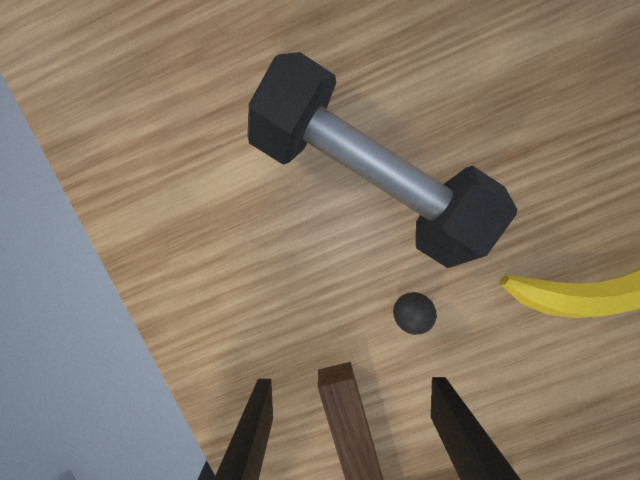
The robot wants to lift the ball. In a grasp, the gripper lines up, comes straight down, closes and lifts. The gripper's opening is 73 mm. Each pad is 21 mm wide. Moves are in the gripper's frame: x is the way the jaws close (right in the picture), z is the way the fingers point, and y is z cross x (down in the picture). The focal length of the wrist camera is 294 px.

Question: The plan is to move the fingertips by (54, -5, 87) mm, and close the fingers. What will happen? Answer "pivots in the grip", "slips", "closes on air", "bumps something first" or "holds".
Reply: holds

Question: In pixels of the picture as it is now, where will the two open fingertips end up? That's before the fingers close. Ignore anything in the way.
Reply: (365, 313) and (463, 312)

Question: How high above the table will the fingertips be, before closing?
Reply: 16 mm
